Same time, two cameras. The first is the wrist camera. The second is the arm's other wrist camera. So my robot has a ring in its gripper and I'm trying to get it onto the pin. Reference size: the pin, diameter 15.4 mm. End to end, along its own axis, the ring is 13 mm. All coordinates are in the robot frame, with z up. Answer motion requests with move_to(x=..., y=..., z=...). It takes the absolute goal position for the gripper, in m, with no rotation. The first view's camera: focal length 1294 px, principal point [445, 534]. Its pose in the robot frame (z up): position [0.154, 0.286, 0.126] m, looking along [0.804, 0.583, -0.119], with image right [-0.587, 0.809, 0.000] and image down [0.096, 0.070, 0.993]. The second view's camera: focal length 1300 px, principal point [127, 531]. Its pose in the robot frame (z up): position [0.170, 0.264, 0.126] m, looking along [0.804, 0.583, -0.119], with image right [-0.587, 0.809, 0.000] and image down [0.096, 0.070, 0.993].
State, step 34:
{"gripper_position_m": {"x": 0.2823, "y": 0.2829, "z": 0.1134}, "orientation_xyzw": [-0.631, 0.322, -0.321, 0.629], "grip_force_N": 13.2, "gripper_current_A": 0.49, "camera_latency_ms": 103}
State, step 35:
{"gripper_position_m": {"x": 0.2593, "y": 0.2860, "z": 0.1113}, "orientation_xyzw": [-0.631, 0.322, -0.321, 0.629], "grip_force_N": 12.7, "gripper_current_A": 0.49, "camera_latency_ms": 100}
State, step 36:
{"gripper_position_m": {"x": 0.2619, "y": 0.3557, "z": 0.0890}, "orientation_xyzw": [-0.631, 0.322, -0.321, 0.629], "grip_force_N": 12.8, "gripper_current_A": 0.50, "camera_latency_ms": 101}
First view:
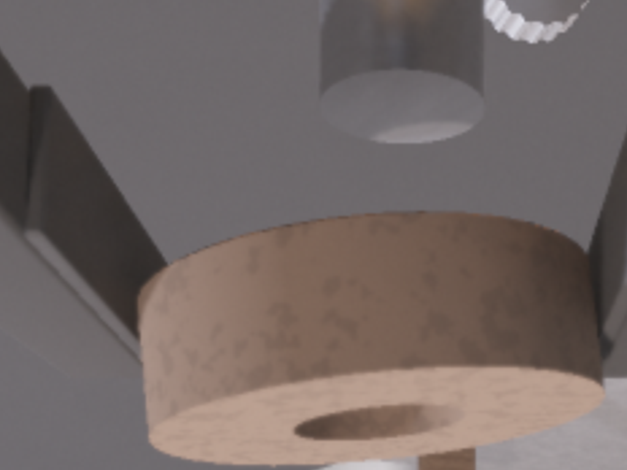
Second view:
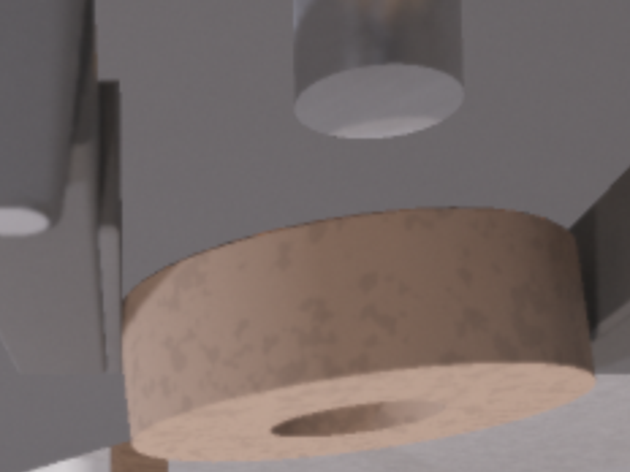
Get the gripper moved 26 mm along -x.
move_to(x=0.2359, y=0.3557, z=0.0890)
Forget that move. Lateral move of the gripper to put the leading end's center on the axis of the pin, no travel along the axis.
move_to(x=0.2579, y=0.3570, z=0.0890)
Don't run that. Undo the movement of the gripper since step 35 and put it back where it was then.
move_to(x=0.2593, y=0.2860, z=0.1113)
